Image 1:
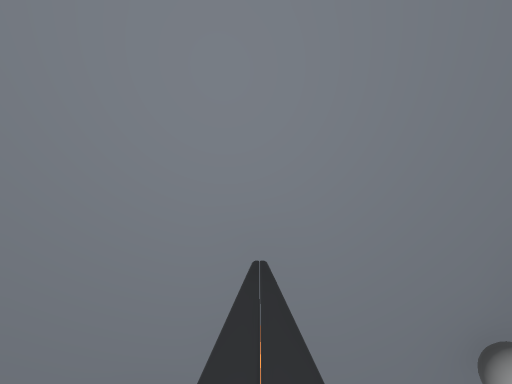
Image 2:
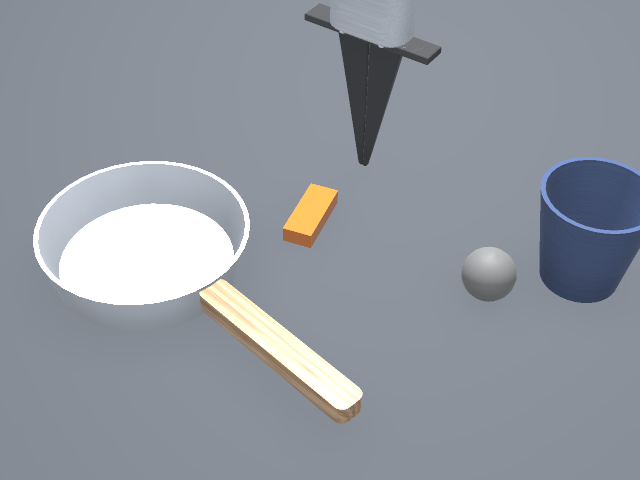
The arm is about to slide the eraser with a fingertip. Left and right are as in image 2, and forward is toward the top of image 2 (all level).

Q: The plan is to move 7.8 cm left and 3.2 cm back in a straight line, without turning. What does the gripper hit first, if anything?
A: Nothing
